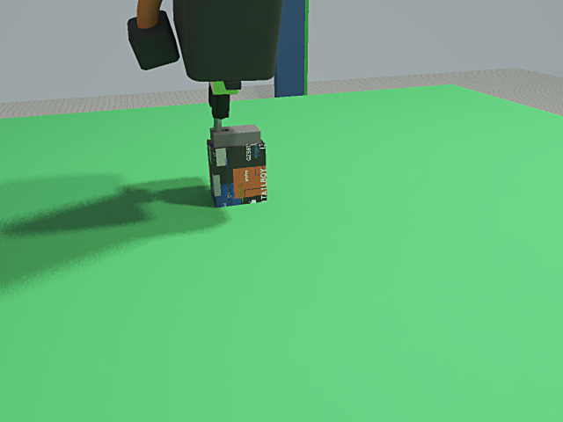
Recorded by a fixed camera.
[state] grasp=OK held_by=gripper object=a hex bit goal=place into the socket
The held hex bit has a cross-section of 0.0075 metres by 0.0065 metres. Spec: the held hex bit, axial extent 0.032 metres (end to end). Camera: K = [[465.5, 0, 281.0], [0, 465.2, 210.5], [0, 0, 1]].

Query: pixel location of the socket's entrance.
[224, 130]
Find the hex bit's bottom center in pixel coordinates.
[217, 129]
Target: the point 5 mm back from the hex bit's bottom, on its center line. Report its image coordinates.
[217, 124]
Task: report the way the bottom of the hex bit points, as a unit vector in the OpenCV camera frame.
[-0.12, 0.72, 0.69]
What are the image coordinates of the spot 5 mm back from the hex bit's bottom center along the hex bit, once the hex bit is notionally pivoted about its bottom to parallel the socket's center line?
[217, 123]
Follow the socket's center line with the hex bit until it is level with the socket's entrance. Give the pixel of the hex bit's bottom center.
[217, 130]
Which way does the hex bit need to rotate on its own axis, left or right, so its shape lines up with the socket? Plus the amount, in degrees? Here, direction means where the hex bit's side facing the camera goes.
Can't tell exactly from this view: probably between 34° left and 16° right. I'd look again from closer, or from another side.
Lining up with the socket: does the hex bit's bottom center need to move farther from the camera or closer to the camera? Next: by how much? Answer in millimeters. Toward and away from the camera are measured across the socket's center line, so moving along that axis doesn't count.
Hard to tell from this view: somewhere between 1.0 mm closer and 12.0 mm farther. I'd look again from closer, or from another side.
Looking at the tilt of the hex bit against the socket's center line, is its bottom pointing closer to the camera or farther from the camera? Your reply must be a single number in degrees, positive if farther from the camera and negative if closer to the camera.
19
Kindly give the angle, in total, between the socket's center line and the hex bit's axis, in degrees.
20°
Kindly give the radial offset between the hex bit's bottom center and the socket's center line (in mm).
5.5 mm
